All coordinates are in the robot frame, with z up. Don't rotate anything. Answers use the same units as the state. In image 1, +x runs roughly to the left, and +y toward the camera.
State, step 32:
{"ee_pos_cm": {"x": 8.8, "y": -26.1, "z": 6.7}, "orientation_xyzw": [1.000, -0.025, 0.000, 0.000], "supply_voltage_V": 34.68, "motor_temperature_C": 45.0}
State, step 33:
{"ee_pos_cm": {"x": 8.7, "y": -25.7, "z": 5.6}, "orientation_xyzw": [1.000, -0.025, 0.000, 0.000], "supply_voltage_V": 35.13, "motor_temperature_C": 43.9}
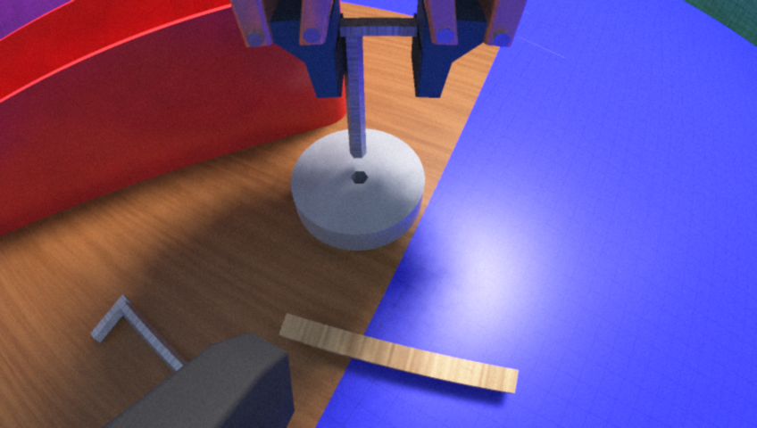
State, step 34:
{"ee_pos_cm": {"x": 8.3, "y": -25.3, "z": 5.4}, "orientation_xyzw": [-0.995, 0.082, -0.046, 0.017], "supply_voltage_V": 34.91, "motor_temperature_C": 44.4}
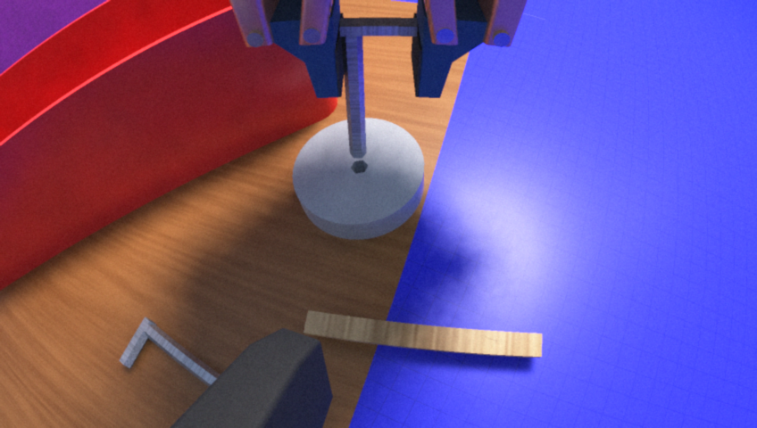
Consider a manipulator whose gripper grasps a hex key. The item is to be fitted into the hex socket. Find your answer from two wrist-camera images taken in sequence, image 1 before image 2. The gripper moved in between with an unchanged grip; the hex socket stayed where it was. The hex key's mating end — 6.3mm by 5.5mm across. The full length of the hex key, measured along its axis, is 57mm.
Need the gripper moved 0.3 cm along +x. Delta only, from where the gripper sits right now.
{"x": 0.3, "y": 0.0, "z": 0.0}
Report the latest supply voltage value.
34.91 V
